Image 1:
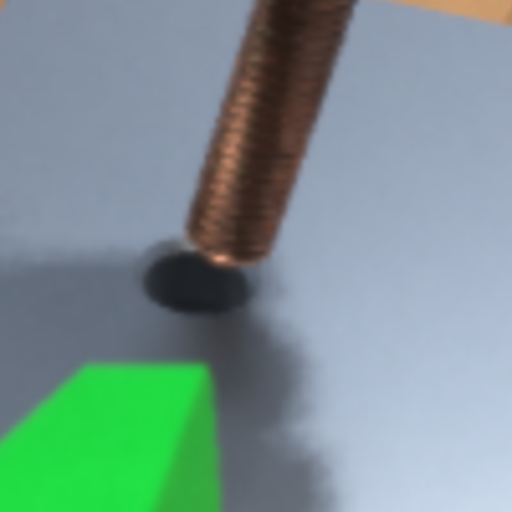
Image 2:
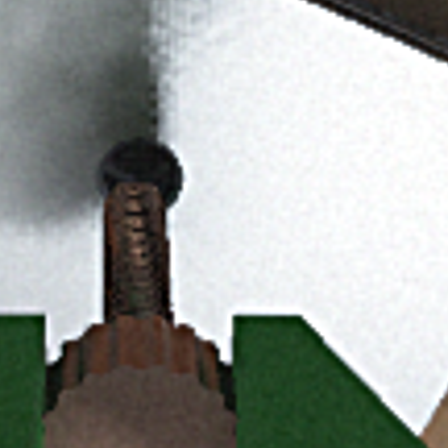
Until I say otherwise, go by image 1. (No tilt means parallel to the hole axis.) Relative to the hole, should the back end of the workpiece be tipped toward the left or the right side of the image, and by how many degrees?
Toward the left side, 10.2 degrees
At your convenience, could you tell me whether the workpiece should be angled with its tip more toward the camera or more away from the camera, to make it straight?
Away
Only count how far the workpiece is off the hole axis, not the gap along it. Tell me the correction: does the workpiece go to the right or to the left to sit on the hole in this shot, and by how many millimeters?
To the left, 2 millimeters
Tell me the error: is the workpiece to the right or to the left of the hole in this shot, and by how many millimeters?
To the right, 2 millimeters
